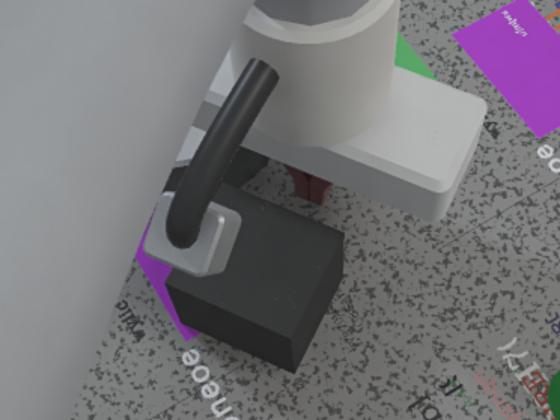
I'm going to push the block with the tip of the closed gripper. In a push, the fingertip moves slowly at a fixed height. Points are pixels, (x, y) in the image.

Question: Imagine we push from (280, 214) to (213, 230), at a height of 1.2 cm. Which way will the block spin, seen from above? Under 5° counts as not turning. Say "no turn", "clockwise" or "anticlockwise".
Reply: anticlockwise
